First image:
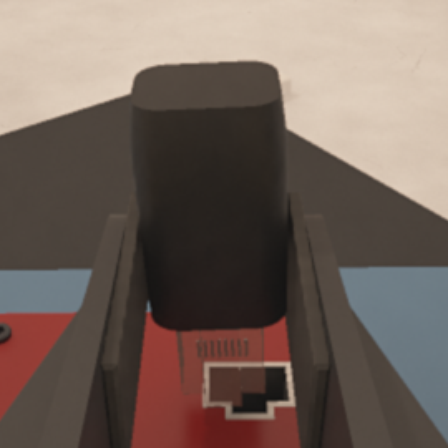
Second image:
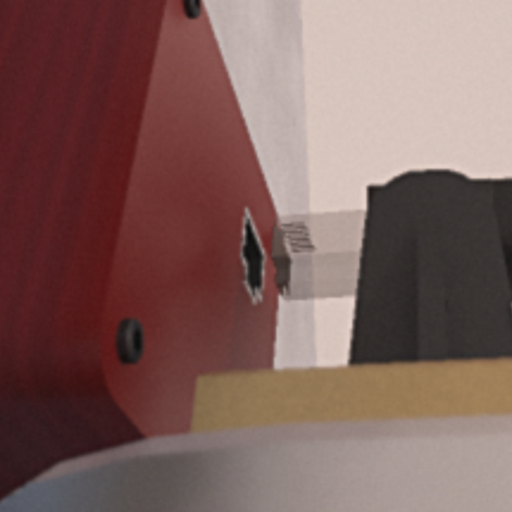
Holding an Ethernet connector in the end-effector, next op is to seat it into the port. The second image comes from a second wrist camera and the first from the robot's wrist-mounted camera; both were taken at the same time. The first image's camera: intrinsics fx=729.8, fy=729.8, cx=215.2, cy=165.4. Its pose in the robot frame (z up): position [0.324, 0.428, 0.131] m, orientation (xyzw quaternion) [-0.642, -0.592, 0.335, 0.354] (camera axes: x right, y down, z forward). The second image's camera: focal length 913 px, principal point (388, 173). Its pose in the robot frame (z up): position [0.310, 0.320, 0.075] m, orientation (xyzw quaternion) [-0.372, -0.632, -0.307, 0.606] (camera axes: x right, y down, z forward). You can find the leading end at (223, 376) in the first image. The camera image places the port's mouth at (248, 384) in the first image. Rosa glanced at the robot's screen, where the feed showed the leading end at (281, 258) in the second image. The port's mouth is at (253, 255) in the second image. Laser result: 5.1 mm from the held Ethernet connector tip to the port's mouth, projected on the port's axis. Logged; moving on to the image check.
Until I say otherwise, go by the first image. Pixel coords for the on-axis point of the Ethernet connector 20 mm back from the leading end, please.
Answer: (216, 270)
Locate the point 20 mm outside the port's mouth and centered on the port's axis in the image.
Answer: (250, 283)
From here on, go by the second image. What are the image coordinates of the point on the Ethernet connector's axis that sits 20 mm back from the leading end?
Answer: (421, 248)
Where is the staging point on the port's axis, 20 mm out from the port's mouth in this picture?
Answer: (388, 247)
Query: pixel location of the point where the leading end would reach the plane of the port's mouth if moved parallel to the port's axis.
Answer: (245, 260)
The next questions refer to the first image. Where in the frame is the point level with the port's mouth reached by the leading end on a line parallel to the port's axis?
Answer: (223, 400)
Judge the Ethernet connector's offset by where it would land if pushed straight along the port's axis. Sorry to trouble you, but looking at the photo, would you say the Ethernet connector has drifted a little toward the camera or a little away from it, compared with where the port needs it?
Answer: toward
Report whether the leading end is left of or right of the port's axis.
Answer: Left
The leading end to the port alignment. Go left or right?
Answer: Right
